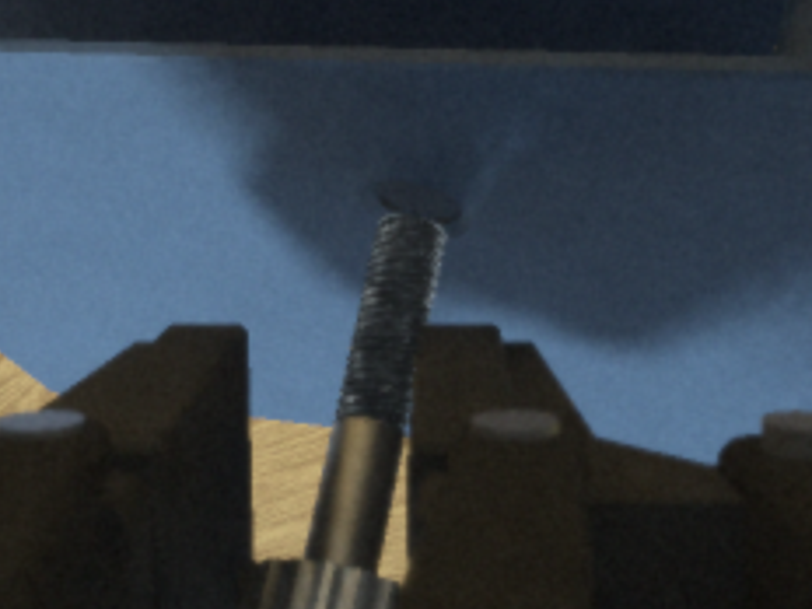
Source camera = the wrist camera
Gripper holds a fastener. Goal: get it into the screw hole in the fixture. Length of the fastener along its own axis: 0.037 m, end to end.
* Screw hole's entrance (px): (416, 210)
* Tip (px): (412, 227)
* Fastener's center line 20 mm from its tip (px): (364, 450)
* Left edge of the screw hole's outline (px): (372, 197)
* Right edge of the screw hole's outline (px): (459, 222)
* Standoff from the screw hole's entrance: 1.5 mm
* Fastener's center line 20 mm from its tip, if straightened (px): (349, 450)
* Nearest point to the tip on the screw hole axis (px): (411, 225)
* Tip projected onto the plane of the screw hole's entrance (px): (416, 212)
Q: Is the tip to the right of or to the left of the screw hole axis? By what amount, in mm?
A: 0.1 mm right
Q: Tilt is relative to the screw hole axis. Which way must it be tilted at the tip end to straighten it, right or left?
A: right
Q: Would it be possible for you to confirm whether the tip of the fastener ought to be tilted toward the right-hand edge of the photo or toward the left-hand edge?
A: It ought to be tilted toward the right-hand edge.
